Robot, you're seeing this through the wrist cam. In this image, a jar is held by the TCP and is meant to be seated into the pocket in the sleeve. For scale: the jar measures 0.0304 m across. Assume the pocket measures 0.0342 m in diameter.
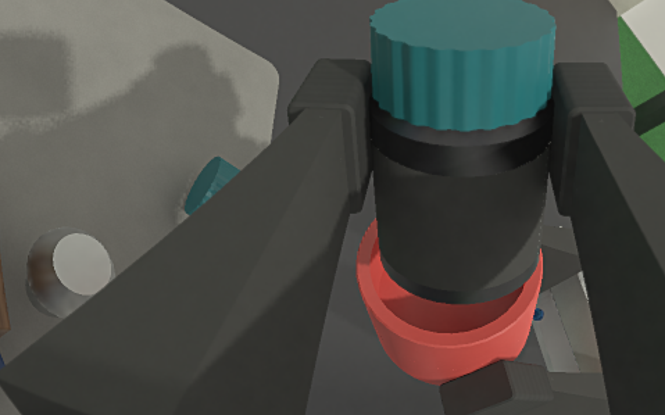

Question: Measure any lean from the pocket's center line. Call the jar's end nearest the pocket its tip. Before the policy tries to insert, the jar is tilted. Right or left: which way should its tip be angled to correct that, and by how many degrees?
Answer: Right, 2 degrees

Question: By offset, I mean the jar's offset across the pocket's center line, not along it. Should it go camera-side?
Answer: No.

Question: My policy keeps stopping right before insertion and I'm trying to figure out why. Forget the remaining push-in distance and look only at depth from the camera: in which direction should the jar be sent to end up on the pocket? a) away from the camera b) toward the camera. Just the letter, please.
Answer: a

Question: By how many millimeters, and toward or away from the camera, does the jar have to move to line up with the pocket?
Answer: 5.4 mm away from the camera.

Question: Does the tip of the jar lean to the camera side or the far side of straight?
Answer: It leans to the camera side, by 20°.

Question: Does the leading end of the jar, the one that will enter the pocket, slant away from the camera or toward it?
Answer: toward

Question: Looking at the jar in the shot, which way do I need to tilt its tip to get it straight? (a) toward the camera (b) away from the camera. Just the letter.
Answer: b

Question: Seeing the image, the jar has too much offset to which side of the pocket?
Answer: The right

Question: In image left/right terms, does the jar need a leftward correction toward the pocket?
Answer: Yes
